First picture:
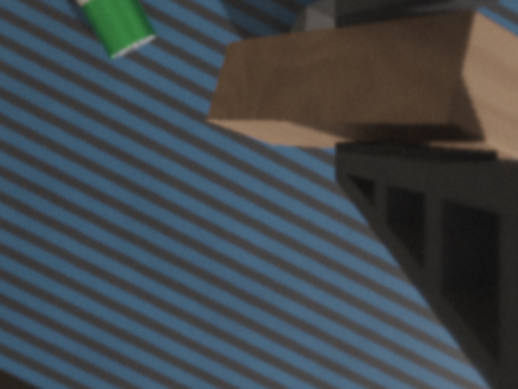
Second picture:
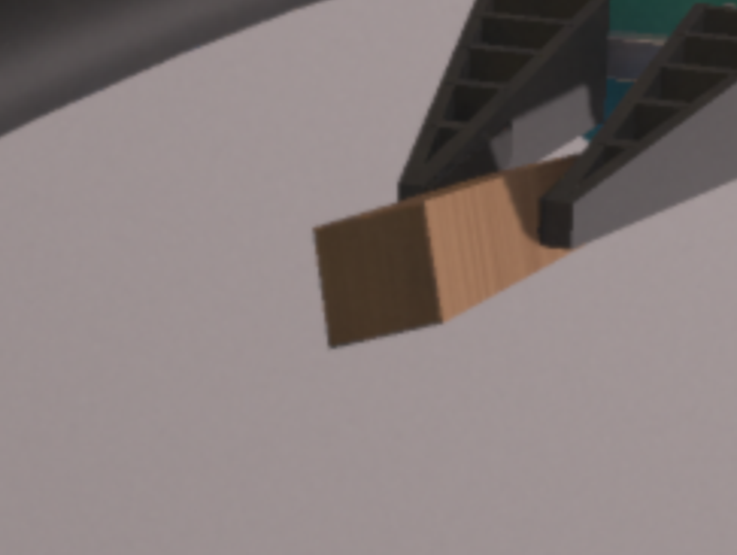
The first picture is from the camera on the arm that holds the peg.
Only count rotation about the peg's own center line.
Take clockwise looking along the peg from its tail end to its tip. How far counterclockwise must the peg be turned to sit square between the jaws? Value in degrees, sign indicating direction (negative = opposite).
18

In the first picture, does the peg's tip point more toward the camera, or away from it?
away

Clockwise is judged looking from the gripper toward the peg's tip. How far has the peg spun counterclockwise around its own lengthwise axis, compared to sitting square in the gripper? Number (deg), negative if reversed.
-18

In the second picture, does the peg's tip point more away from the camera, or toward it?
toward
